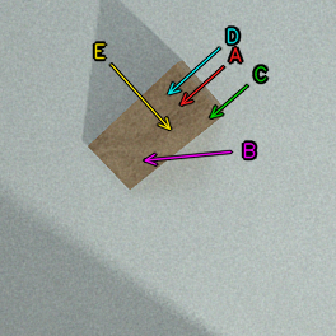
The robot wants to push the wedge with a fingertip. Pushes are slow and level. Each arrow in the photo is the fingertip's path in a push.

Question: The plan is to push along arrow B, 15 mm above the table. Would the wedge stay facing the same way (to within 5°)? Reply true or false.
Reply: false
